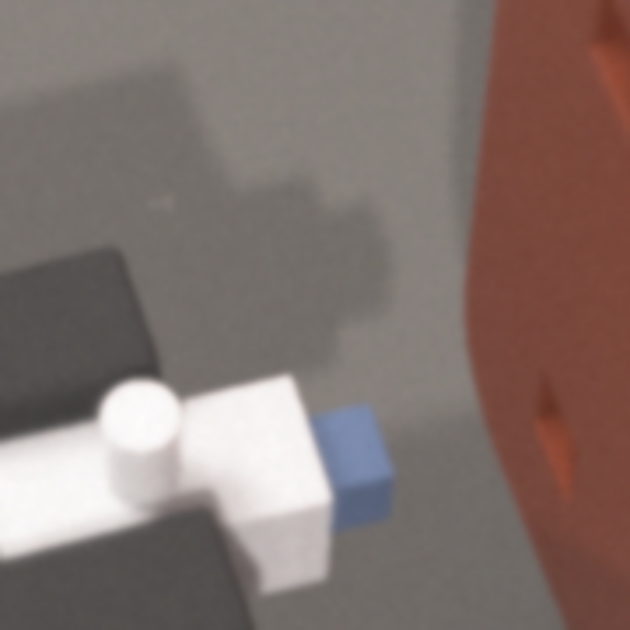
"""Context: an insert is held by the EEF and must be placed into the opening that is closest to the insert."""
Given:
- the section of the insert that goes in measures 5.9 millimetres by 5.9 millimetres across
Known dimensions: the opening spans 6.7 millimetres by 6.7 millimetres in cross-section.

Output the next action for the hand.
Move the insert 1.4 mm toward the bottom of the picture and 2.7 mm further from the camera. Then slide it straight in.
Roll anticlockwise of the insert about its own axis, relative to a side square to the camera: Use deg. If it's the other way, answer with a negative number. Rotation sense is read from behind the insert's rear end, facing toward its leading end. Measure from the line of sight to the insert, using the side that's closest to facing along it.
29
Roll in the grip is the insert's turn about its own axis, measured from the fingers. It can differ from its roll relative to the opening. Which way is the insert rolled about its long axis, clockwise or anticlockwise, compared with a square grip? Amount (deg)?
0°
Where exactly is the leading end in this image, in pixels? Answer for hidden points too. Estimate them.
x=380, y=461
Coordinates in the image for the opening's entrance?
x=555, y=435
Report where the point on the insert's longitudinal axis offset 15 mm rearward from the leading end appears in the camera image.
x=168, y=511
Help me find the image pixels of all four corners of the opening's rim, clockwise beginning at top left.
x=543, y=370, x=576, y=450, x=567, y=500, x=535, y=421
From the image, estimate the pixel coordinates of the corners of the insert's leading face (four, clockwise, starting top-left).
x=370, y=403, x=395, y=475, x=391, y=518, x=366, y=447
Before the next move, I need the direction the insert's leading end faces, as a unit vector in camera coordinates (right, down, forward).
[0.96, -0.23, 0.14]
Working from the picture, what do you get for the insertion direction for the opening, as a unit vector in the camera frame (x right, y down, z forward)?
[0.95, -0.26, 0.15]
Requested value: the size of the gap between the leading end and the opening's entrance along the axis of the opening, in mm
12.9
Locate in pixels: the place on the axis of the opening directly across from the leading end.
x=378, y=482
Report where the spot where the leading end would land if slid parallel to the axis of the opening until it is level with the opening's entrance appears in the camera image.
x=559, y=413
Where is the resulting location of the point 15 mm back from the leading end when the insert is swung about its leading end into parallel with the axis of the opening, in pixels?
x=169, y=517
